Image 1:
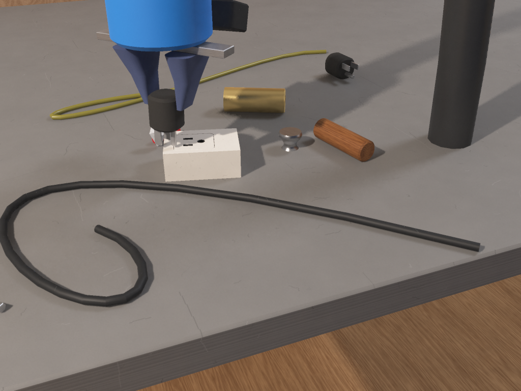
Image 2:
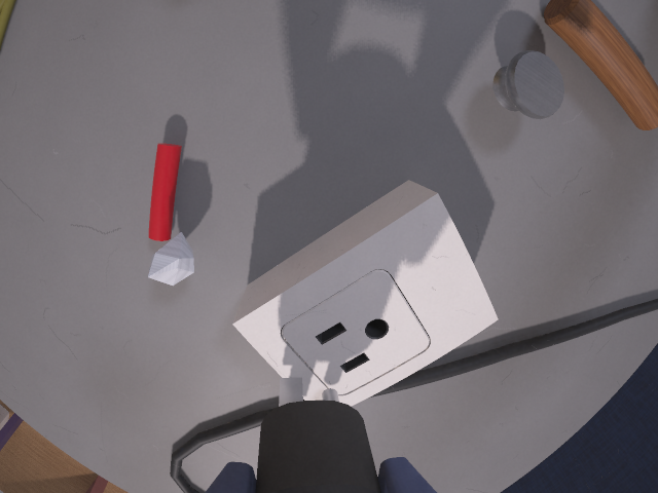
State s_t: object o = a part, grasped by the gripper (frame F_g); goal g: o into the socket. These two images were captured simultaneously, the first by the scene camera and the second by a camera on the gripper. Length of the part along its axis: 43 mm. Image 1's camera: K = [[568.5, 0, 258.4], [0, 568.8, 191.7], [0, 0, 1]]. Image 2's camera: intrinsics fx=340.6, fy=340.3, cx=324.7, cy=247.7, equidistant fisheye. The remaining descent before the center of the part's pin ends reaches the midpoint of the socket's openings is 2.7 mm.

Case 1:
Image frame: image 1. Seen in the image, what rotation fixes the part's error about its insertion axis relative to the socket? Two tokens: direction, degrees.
anticlockwise 33
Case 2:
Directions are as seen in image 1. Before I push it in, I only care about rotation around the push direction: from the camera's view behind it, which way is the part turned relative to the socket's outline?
Clockwise
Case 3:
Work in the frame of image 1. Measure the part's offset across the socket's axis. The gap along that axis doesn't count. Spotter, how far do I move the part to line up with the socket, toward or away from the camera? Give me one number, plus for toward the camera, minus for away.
-5.8 mm
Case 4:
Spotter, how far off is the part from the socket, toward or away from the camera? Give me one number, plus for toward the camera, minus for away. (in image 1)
+5.8 mm
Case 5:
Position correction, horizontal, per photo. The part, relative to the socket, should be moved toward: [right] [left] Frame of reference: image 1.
Right
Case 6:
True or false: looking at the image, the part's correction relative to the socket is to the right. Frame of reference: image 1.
True
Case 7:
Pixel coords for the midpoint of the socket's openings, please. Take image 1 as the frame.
(194, 141)
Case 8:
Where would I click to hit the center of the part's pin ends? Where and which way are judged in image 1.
(168, 143)
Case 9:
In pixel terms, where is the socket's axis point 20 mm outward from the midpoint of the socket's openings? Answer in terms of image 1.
(192, 119)
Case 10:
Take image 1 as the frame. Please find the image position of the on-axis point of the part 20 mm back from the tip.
(167, 121)
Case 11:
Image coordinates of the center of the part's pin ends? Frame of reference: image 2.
(309, 394)
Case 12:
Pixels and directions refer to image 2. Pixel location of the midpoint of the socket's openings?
(358, 339)
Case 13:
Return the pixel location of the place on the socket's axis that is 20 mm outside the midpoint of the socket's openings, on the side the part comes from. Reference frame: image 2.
(370, 387)
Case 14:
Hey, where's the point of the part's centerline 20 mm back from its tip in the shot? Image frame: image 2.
(313, 445)
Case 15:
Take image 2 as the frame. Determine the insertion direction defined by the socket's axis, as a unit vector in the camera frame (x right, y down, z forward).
[-0.05, -0.32, 0.95]
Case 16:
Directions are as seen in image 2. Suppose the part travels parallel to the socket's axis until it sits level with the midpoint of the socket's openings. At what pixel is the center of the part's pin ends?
(309, 388)
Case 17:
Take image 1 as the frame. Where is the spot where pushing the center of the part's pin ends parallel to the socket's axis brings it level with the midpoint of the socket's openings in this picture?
(168, 146)
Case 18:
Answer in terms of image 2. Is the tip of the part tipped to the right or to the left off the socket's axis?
Left
